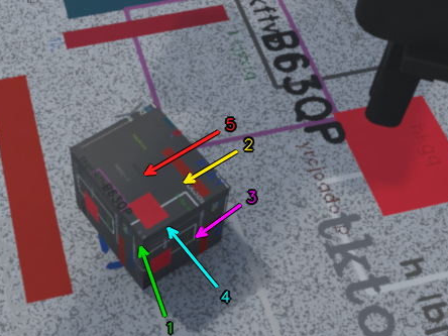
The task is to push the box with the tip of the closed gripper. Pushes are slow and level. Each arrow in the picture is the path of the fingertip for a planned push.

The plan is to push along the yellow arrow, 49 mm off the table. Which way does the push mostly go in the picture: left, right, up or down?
left

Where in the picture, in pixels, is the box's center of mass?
(148, 196)

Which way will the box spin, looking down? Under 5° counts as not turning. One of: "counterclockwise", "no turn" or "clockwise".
clockwise
